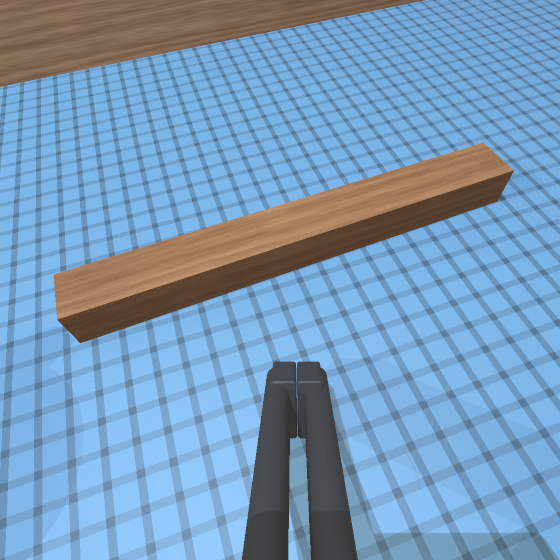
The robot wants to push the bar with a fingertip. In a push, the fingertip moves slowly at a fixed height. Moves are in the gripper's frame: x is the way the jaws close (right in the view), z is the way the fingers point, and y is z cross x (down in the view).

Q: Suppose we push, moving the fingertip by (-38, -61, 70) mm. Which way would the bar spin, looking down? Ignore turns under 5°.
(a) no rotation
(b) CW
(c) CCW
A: b

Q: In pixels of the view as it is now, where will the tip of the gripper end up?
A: (215, 205)
